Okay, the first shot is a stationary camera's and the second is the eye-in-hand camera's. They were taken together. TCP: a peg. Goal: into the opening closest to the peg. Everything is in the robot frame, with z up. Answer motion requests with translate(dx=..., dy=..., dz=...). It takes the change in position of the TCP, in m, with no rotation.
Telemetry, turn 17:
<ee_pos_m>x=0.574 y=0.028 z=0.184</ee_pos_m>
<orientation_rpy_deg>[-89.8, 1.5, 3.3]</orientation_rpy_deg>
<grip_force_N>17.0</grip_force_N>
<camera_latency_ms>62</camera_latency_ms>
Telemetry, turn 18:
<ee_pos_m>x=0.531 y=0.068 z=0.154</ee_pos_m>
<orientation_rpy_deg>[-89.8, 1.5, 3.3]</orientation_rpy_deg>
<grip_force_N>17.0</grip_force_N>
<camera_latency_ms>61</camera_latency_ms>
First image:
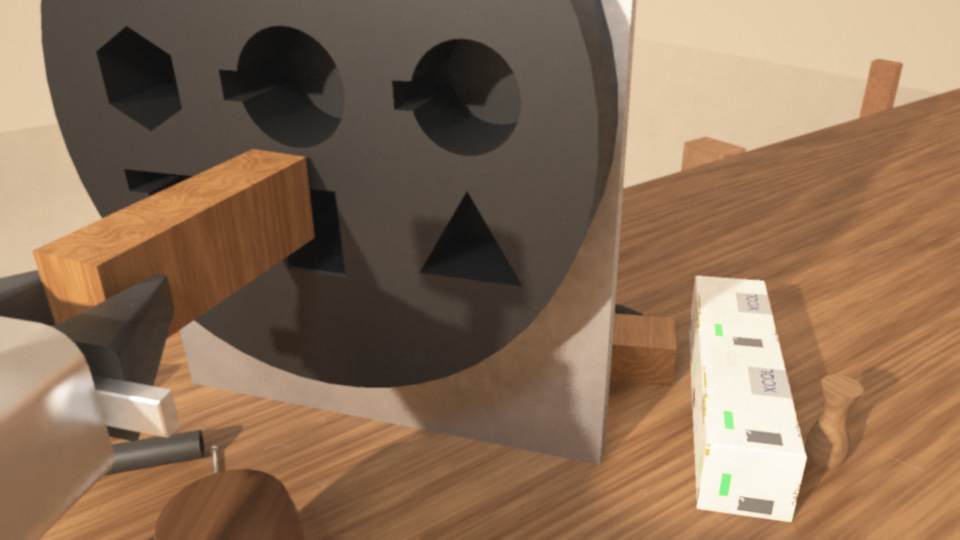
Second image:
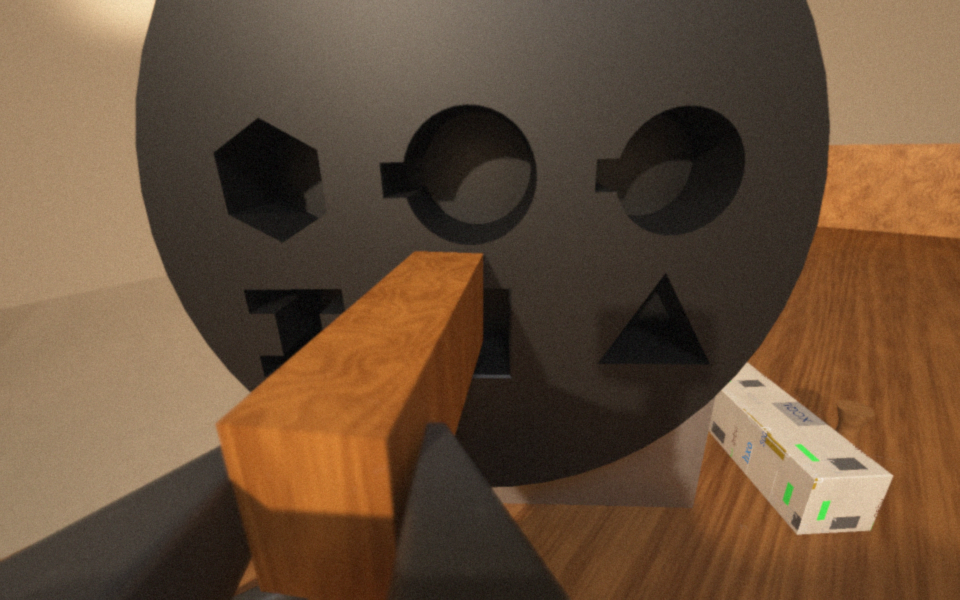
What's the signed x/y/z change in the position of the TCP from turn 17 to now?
x=-0.043 y=0.040 z=-0.030

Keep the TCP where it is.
translate(dx=0.000, dy=0.000, dz=0.000)
